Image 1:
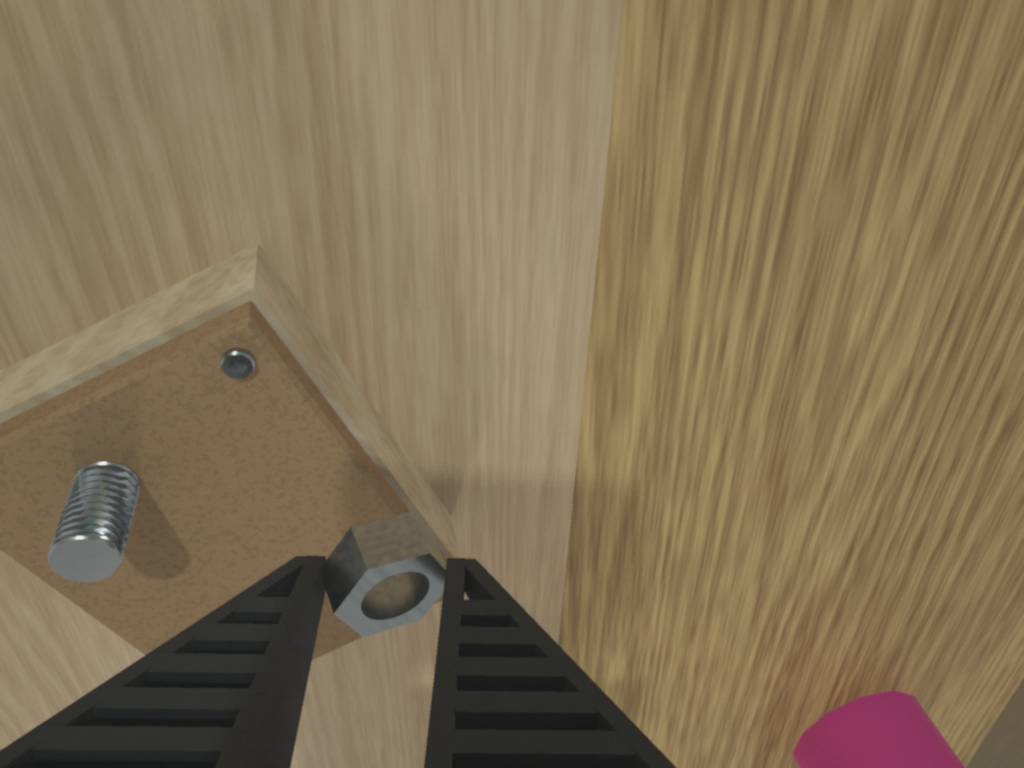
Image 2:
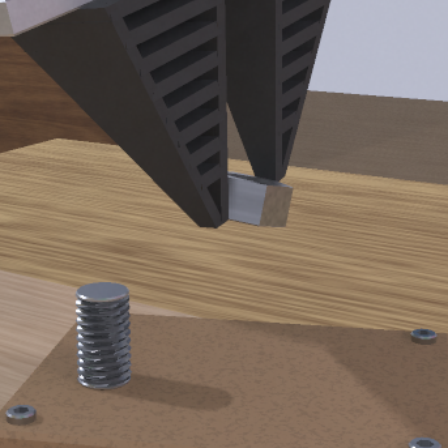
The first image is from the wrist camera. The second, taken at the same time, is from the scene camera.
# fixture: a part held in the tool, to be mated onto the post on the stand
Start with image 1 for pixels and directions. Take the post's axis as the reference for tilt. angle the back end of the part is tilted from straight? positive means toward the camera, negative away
-2°

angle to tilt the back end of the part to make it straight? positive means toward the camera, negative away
+2°

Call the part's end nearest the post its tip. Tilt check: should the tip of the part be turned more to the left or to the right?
right

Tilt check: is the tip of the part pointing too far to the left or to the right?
left

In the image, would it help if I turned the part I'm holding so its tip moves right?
Yes

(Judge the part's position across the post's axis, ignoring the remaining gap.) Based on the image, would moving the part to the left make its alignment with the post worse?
No
